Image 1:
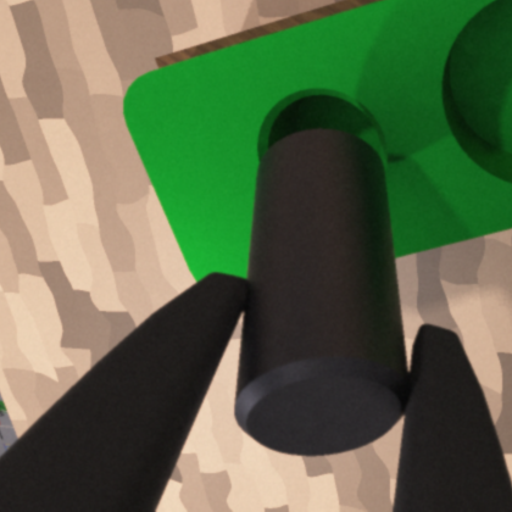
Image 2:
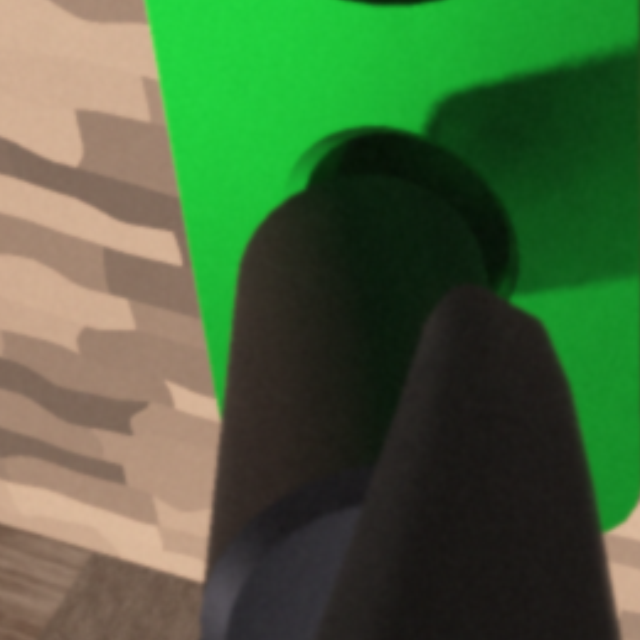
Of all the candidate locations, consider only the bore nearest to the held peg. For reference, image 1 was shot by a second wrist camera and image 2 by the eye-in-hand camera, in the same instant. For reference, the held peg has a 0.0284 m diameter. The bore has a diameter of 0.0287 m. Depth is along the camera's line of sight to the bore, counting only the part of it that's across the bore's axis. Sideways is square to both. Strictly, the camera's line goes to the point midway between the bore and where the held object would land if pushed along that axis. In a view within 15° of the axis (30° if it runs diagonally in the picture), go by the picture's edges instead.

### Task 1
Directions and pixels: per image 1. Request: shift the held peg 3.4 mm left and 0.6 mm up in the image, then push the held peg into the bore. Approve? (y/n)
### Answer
No. Swing the held peg's back end 12 degrees left and 24 degrees up in the image, pivoting on its tip. Then make that move, and guide it straight in.
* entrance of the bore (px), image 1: (322,152)
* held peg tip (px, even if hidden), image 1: (322,172)
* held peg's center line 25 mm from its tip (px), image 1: (323,255)
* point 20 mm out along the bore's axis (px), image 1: (299,178)
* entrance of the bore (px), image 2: (398,240)
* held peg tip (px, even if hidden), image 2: (362,278)
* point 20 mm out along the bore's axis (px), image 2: (329,328)
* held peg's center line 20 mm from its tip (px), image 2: (368,366)
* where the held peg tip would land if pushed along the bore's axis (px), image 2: (407,220)
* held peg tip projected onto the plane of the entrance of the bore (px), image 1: (335,155)
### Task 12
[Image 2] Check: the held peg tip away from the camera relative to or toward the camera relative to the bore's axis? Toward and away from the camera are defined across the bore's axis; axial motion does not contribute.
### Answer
toward
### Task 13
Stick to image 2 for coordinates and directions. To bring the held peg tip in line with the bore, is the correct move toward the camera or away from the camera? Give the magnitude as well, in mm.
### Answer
3.4 mm away
